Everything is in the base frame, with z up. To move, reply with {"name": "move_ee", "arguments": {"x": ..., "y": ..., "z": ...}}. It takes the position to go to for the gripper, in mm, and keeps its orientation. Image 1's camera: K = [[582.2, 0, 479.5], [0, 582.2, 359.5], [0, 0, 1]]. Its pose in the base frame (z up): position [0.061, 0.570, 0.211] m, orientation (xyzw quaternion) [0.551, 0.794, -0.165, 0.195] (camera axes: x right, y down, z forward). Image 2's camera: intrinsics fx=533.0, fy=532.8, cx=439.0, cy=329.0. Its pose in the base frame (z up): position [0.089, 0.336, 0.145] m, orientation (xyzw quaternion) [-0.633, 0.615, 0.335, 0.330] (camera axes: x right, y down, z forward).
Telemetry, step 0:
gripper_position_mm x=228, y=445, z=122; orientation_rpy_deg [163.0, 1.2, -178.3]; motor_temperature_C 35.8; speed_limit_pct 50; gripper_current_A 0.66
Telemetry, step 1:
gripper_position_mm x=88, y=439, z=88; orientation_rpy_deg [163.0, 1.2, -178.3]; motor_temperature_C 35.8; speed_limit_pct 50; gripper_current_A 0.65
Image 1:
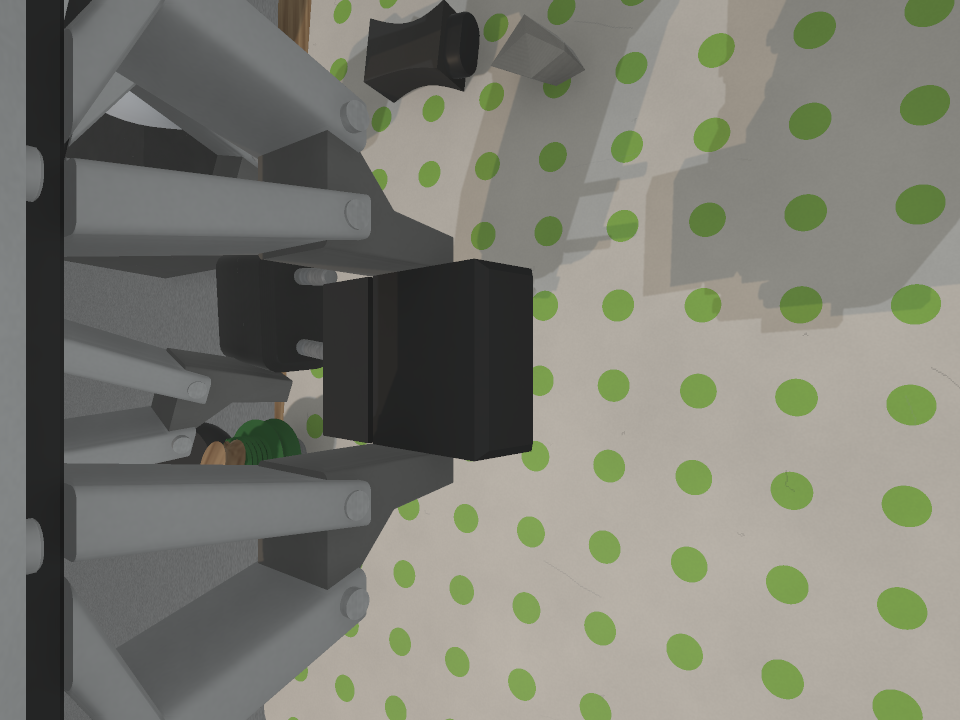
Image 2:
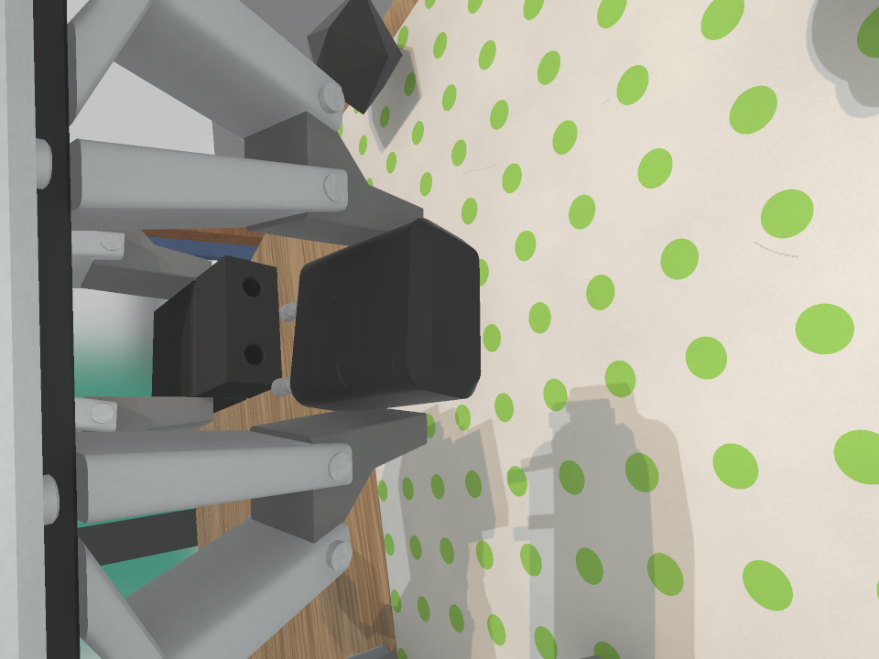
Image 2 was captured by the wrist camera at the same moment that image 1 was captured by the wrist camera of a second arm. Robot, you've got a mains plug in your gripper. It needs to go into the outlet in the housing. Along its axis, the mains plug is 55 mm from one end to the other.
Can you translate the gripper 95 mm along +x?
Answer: {"name": "move_ee", "arguments": {"x": 183, "y": 439, "z": 88}}
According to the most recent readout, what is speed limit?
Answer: 50%
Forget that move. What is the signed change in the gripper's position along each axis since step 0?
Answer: x=-140, y=-6, z=-34
